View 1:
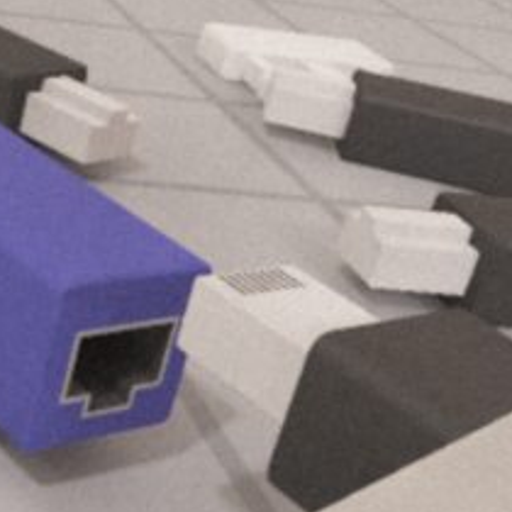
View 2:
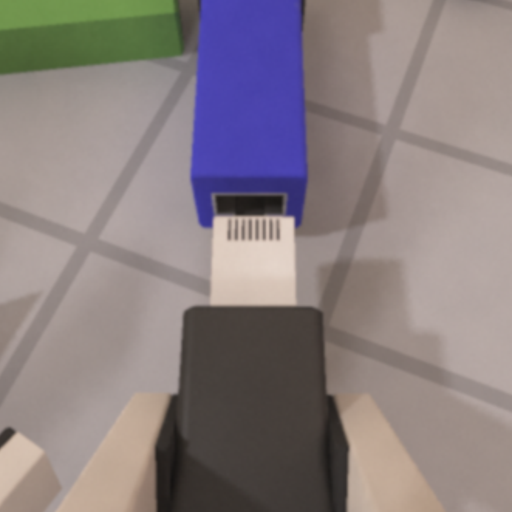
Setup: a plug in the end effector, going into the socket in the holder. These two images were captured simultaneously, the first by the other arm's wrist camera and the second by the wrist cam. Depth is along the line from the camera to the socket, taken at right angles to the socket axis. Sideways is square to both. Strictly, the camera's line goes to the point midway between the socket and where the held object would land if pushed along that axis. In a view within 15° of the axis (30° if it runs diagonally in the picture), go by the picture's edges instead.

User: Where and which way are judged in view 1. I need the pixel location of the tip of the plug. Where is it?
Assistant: x=233, y=303

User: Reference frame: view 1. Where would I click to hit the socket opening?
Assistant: x=120, y=359

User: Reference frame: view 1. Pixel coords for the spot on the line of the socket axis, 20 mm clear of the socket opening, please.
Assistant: x=264, y=475

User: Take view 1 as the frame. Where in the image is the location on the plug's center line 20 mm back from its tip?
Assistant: x=411, y=425

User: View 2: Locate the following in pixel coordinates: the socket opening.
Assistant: x=249, y=204

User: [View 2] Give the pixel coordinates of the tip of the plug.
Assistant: x=253, y=226

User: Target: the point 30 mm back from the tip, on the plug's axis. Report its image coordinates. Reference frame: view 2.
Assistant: x=252, y=433

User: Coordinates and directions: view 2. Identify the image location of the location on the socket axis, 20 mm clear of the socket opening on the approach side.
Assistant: x=248, y=312

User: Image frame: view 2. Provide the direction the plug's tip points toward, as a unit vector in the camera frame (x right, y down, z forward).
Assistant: [0.00, -0.90, 0.44]

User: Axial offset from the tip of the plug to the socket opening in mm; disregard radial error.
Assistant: 10 mm

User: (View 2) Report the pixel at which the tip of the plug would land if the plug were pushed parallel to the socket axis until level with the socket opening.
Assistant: x=254, y=167

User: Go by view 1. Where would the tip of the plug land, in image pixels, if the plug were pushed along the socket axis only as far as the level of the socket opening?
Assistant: x=156, y=250

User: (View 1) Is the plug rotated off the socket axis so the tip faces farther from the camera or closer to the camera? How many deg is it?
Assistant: 0°

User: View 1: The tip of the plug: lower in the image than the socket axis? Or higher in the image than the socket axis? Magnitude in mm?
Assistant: higher, 10 mm

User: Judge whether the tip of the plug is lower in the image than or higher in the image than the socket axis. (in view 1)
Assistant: higher

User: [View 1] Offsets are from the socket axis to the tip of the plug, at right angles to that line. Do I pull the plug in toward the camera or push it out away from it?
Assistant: Push it out away from the camera, 6 mm.

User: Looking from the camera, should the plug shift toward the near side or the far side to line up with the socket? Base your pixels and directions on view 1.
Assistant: Far side
